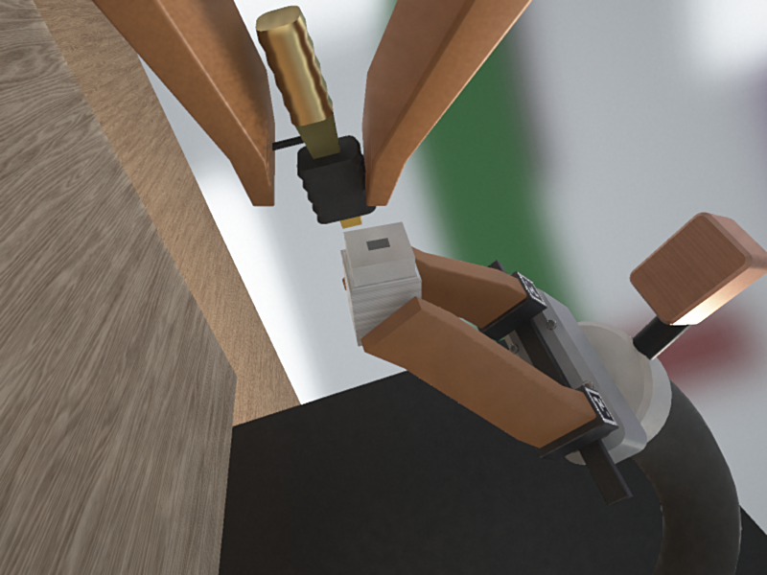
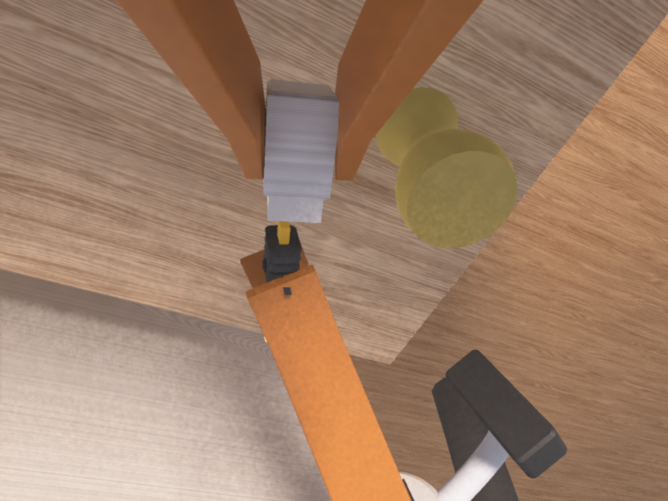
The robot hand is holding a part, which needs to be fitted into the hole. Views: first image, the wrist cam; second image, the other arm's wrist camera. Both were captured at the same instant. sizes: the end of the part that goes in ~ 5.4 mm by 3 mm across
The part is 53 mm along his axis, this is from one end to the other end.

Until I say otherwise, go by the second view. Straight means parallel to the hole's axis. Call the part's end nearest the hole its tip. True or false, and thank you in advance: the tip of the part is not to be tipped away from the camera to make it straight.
False
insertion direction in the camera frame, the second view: [0.12, -0.87, -0.48]
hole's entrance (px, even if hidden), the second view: [292, 209]

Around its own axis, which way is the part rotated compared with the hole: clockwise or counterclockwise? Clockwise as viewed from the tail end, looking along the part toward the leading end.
clockwise
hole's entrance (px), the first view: [378, 244]
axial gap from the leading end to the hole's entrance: 7.6 mm
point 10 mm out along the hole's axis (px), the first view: [376, 216]
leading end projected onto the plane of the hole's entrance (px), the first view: [354, 243]
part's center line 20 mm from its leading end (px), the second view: [280, 270]

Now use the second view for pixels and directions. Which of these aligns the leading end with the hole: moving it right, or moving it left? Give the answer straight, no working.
right

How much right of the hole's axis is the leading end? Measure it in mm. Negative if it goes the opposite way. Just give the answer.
-2.3
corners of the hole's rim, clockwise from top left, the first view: [366, 241], [387, 237], [390, 246], [368, 250]
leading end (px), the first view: [352, 223]
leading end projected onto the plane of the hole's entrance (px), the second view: [285, 200]
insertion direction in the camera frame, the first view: [0.04, 0.66, 0.75]
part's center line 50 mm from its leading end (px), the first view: [284, 35]
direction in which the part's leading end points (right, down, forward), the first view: [0.21, 0.62, 0.76]
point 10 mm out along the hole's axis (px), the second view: [290, 239]

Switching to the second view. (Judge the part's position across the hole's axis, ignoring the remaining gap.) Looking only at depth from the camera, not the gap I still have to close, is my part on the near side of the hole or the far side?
It's on the far side.

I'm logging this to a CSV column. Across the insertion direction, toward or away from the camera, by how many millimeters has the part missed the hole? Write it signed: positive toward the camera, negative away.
-6.1
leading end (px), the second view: [284, 223]
